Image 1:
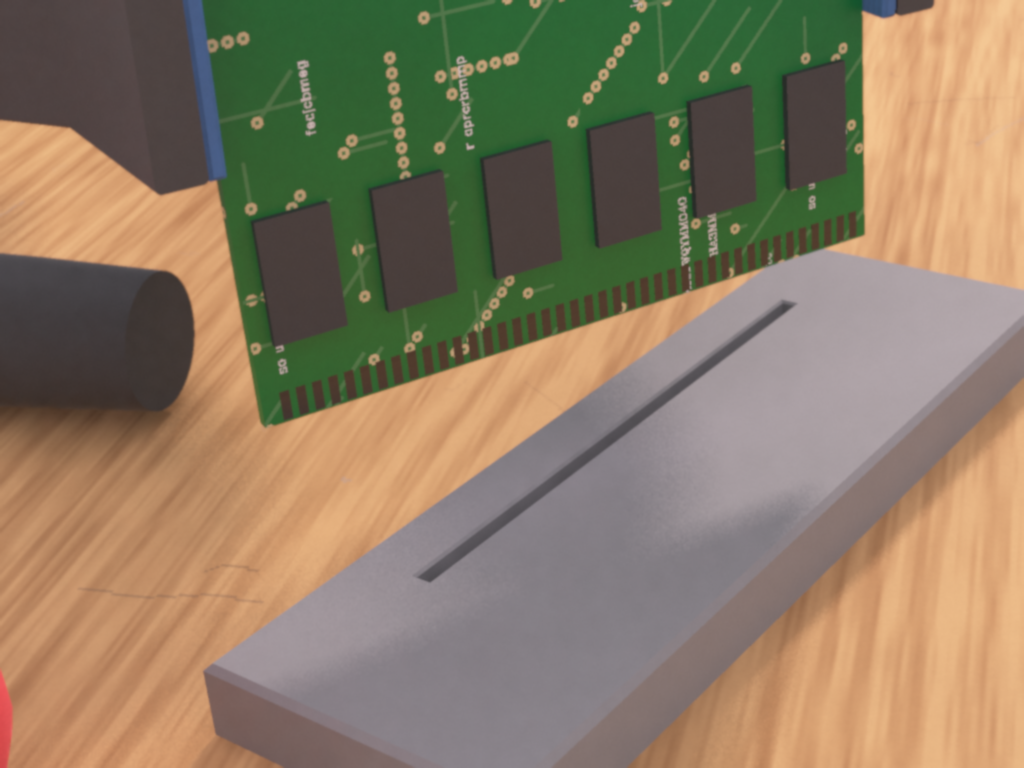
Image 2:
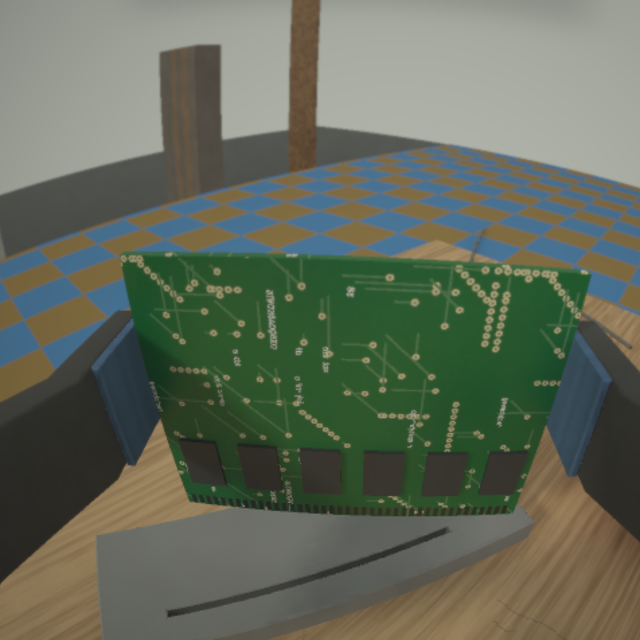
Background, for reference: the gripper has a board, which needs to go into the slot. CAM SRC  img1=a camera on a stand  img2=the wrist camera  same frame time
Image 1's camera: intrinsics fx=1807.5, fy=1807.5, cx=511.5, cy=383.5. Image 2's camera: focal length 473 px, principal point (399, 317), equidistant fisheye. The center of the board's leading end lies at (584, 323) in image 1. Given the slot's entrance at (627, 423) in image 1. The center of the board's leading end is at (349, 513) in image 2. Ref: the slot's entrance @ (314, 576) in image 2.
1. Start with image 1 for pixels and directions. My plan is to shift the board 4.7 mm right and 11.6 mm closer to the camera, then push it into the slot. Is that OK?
No. That move goes the wrong way. Twist the board 24° counterclockwise, as seen from its upper end. Shift the board 4.7 mm right and 11.6 mm farther from the camera. Then slide it straight in.
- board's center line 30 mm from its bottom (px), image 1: (563, 89)
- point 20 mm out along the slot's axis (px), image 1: (619, 287)
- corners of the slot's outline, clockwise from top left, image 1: (424, 569), (777, 304), (789, 307), (438, 574)
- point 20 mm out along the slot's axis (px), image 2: (309, 537)
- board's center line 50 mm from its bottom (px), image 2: (349, 353)
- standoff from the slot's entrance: 20.8 mm
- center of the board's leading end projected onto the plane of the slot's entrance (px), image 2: (350, 555)
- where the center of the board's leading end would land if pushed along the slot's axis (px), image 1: (594, 469)

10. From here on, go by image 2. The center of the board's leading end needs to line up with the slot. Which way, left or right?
left

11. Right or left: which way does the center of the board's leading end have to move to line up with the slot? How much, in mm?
left, 10.7 mm
